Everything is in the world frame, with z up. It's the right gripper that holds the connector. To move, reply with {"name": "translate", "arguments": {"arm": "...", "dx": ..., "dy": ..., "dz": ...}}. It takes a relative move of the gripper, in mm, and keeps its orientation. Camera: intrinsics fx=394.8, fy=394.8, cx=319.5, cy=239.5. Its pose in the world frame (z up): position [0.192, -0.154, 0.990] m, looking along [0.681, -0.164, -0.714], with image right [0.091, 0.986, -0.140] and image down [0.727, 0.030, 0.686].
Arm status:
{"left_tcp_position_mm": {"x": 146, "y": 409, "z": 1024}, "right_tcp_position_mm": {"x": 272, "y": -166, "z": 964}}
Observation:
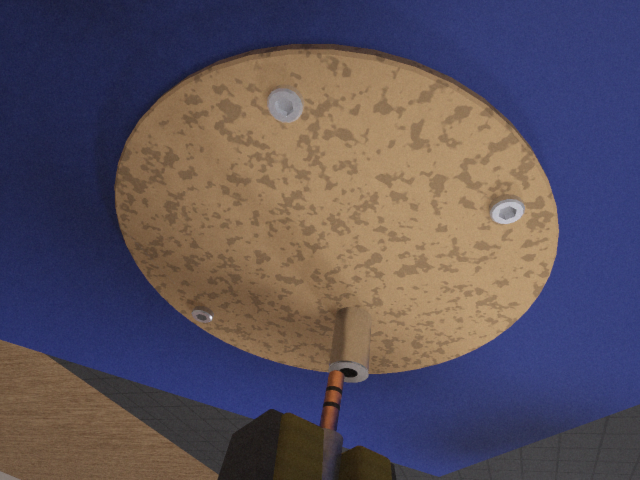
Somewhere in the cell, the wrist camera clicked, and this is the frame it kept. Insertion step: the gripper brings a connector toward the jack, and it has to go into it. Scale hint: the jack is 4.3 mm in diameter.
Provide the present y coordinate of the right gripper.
-166
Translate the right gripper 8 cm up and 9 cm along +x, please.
{"name": "translate", "arguments": {"arm": "right", "dx": 90, "dy": 0, "dz": 80}}
